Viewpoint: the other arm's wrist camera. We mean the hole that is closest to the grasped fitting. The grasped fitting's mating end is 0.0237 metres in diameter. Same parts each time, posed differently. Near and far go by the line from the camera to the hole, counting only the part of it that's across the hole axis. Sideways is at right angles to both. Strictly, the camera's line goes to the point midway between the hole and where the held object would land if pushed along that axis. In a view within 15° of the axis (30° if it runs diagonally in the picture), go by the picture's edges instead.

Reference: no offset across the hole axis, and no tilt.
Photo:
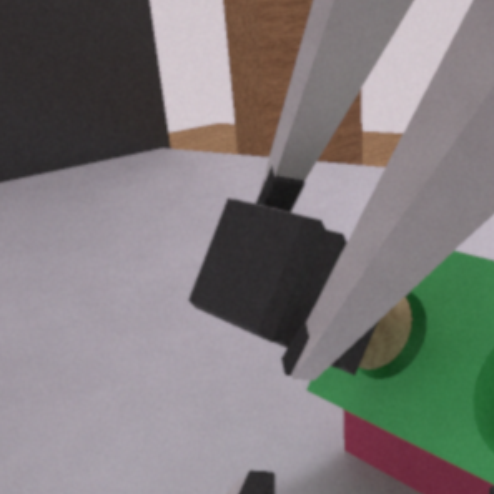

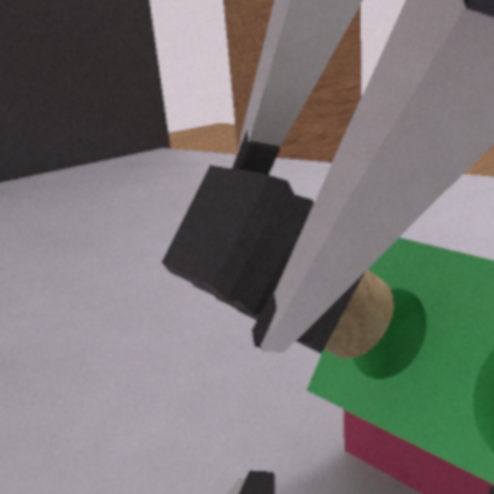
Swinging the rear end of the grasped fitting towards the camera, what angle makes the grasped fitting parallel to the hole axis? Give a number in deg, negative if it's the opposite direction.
7.5
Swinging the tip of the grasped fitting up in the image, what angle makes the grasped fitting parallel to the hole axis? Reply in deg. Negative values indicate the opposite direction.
5.1
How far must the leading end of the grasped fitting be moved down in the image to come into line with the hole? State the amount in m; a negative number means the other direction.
0.000
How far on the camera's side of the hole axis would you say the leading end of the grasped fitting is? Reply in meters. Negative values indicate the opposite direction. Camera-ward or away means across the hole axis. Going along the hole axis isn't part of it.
-0.001

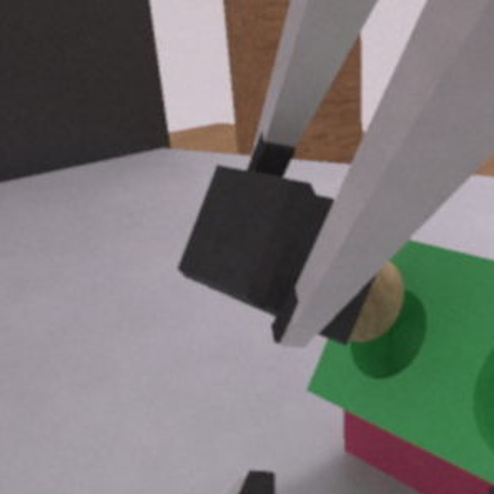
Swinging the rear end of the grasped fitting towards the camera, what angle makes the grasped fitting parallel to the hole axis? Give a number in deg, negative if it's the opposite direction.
0.0
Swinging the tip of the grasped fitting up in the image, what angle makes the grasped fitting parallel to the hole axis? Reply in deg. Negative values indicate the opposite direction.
0.0
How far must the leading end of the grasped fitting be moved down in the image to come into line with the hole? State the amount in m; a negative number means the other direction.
0.006
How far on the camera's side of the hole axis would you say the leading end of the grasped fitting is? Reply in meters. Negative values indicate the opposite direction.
-0.004

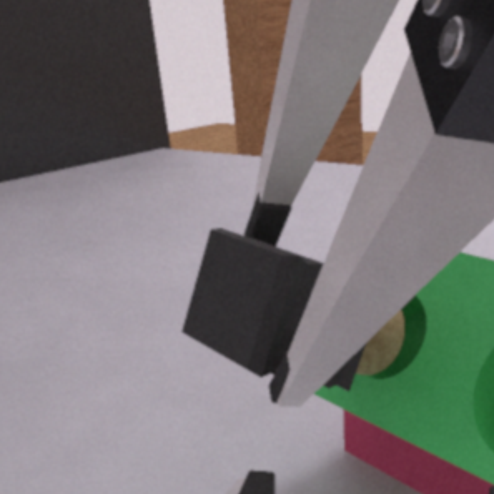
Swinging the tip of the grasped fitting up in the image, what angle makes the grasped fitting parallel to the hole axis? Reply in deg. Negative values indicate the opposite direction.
-7.5
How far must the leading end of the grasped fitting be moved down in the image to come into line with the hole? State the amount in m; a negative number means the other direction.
-0.002
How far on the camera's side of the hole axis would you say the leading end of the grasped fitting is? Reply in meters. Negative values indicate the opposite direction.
-0.002

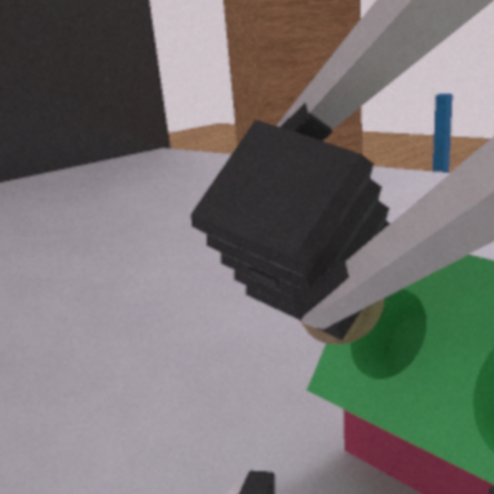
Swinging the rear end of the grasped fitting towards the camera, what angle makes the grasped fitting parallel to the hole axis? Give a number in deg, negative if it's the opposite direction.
-15.5
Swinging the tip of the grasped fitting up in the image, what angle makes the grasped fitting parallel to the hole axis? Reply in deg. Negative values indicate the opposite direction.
17.8
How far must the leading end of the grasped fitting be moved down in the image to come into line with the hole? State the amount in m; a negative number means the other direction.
0.001
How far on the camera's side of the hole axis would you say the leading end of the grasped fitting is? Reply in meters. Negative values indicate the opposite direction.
-0.006

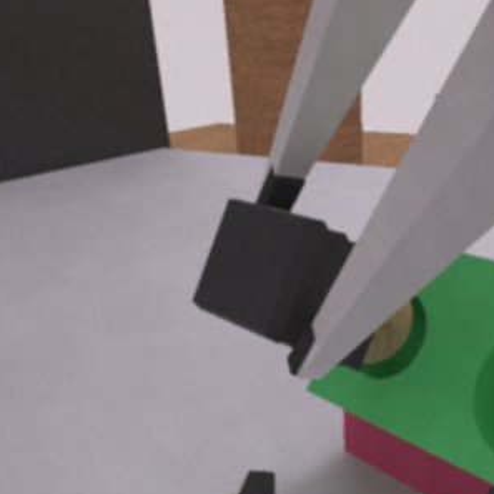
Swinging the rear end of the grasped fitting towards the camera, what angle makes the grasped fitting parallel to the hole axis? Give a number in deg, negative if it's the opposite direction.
-1.7
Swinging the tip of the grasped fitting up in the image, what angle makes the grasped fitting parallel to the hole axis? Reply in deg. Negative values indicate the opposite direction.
-1.6
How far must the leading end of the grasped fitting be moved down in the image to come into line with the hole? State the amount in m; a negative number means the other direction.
0.002
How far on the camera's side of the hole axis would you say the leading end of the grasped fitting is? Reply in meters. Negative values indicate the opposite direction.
-0.002

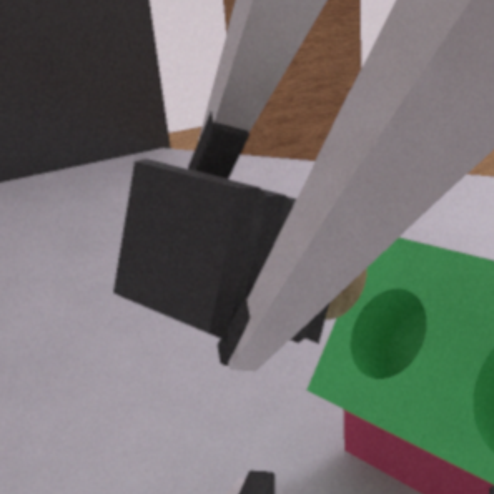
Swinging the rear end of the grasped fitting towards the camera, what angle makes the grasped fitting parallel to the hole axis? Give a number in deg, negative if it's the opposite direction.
-12.4
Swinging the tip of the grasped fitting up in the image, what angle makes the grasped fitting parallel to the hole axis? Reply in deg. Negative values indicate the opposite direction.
-11.0
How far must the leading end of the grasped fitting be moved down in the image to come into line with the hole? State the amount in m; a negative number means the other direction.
0.007
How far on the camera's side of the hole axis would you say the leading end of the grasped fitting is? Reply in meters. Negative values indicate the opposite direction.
0.002

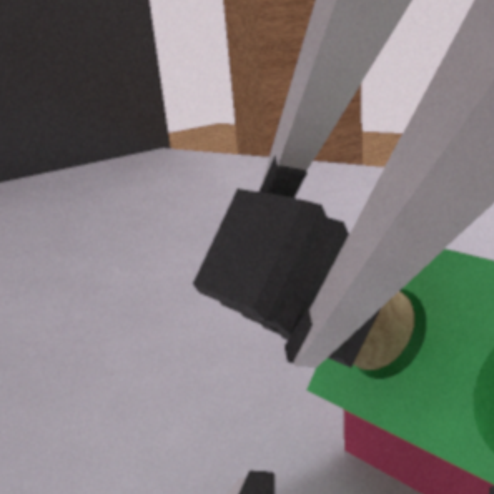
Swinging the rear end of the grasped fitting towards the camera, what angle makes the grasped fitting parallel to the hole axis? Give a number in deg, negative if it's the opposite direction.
5.1
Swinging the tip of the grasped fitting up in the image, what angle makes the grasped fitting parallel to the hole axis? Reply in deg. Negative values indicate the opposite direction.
4.3
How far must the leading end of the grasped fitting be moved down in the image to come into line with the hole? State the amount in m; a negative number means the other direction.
0.000
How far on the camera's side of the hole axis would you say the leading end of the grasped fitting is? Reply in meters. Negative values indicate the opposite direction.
0.000
